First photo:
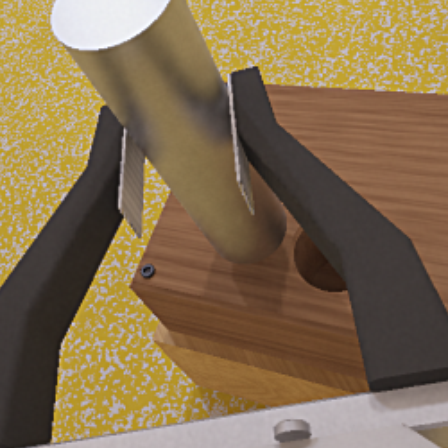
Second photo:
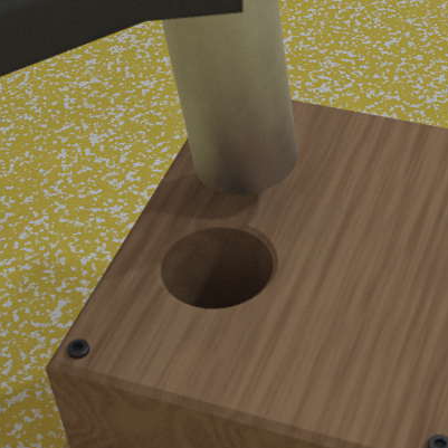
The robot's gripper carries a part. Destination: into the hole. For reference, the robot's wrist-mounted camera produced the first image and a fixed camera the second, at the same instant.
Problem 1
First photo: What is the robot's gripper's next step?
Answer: Swing the part's top 5° to the far side, pivoting on its bottom. Move the part 21.2 mm right and 12.9 mm to the near side. Then push it straight in.
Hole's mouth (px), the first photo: (335, 250)
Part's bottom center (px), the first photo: (247, 226)
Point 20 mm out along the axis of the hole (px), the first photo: (323, 215)
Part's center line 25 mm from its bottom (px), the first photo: (223, 186)
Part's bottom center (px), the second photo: (246, 159)
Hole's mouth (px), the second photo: (216, 263)
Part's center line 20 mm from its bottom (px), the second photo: (233, 87)
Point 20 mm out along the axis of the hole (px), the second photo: (209, 196)
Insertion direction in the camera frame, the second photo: [0.07, 0.65, 0.76]
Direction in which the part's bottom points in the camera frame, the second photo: [0.15, 0.64, 0.75]
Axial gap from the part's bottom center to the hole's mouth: 9.4 mm
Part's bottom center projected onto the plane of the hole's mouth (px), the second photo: (248, 189)
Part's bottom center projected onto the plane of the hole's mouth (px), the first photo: (255, 241)

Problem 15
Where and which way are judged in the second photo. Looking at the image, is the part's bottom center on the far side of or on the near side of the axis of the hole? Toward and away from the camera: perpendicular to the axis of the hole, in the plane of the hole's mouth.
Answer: Far side

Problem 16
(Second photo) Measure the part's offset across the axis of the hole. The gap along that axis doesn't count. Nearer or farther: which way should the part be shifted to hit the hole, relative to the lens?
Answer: Nearer
